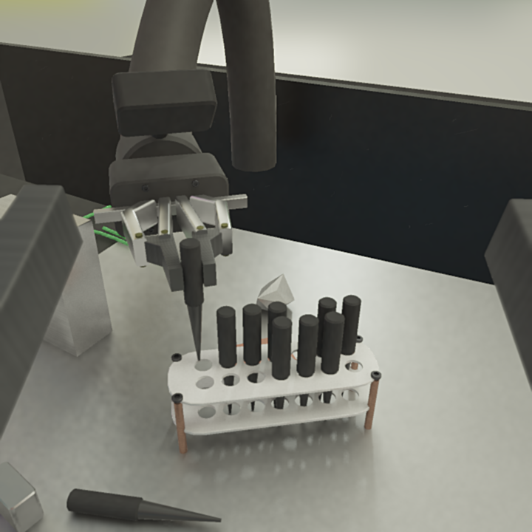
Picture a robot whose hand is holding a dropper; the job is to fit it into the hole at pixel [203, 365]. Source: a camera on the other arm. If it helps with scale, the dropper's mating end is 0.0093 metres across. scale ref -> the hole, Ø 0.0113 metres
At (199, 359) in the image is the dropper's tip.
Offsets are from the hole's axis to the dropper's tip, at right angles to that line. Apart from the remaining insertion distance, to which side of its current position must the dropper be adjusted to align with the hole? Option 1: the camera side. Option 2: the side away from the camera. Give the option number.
1
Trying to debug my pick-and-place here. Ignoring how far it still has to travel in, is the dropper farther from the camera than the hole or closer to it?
Farther
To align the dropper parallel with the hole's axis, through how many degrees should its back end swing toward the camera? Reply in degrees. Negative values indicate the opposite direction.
0
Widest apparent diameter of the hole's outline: 19 px
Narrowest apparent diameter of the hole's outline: 12 px
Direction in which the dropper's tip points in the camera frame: [-0.01, 0.86, 0.51]
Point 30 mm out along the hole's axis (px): (200, 325)
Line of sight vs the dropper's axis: 49 degrees
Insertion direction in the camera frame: [-0.01, 0.86, 0.51]
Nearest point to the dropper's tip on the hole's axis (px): (203, 364)
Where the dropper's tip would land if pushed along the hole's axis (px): (199, 360)
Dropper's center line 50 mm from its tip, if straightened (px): (193, 292)
